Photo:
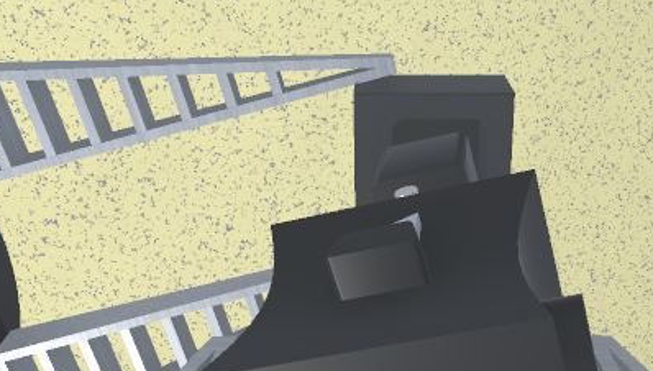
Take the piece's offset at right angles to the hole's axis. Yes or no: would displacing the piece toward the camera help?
Yes

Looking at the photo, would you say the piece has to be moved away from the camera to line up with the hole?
No

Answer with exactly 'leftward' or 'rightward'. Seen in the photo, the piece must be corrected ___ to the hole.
rightward

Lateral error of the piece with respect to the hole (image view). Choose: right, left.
Left

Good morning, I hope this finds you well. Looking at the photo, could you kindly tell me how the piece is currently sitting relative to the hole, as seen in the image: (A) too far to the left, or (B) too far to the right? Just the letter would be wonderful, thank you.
A

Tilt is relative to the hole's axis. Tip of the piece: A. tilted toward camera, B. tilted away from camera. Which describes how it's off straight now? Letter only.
A

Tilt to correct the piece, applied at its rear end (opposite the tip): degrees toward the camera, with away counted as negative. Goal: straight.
4°

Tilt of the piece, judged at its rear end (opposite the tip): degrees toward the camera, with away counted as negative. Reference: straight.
-4°

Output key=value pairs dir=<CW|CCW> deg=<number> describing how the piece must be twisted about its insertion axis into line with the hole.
dir=CW deg=15

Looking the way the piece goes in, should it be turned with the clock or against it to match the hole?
With it

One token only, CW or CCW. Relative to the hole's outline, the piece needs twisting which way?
CW

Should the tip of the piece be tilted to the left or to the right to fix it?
The tip should be tilted to the left.

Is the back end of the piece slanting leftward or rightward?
It slants leftward.

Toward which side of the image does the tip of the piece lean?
Right
